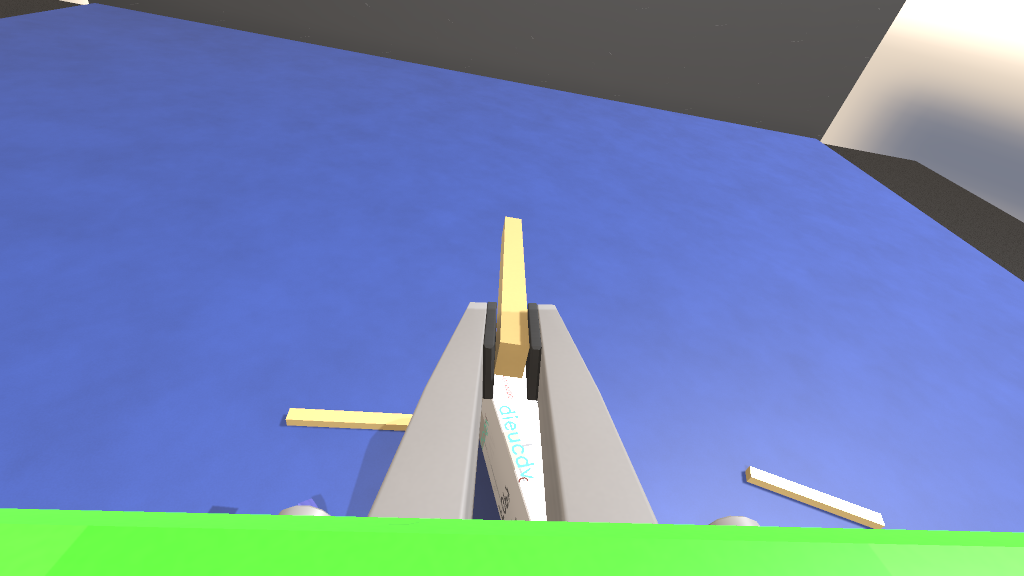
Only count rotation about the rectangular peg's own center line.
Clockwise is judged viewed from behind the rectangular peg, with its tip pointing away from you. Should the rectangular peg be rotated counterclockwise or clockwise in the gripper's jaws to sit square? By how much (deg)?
8° counterclockwise
